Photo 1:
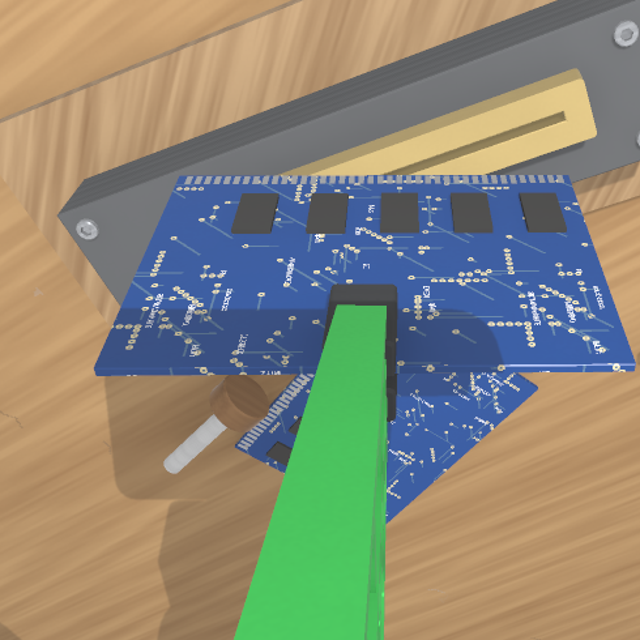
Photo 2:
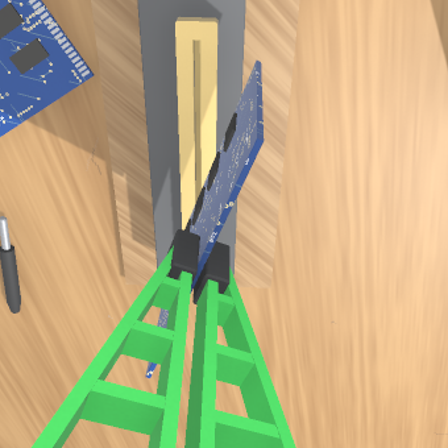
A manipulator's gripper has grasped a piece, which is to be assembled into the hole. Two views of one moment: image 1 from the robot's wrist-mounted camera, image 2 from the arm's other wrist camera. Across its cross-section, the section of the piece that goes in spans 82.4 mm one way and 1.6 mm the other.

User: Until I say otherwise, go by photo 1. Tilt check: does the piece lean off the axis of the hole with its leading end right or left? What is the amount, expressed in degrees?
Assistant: 1° left
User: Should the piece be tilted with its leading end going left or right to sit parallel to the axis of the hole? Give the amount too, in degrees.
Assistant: 1° right
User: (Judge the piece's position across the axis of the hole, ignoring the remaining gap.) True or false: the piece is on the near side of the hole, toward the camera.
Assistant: True
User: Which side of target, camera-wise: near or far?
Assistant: Near.
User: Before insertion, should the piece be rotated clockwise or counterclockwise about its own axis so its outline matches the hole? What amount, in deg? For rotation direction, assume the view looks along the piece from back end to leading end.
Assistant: 21° counterclockwise
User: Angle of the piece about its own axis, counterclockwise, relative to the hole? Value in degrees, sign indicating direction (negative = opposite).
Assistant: -21
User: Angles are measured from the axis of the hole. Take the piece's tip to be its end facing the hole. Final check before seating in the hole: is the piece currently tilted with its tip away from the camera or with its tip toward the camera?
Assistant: It is tilted with its tip 2° toward the camera.
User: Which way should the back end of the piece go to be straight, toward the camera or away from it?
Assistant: Toward the camera, by 2°.
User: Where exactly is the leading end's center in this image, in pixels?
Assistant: (374, 178)
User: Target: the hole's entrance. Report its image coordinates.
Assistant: (386, 178)
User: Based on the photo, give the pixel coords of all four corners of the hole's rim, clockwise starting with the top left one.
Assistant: (227, 229), (557, 114), (559, 123), (232, 236)
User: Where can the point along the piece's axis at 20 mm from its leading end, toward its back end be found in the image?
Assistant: (372, 225)
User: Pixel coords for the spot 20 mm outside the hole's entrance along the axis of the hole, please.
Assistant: (383, 219)
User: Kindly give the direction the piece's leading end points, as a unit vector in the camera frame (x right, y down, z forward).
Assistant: [-0.02, -0.62, 0.78]
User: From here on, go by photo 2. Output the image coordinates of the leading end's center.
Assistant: (211, 171)
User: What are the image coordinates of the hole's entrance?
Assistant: (197, 159)
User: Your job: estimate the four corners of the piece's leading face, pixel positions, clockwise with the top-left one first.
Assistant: (254, 65), (258, 67), (178, 254), (174, 252)
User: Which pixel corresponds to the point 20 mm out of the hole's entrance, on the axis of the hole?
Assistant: (194, 183)
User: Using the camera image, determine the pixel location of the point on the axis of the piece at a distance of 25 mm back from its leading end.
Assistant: (205, 206)
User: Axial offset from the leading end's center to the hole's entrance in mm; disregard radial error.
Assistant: 11.1 mm
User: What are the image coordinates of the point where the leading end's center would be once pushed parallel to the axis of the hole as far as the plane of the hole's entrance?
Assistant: (212, 159)
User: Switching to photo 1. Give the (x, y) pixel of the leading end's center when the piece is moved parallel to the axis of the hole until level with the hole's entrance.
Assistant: (377, 157)
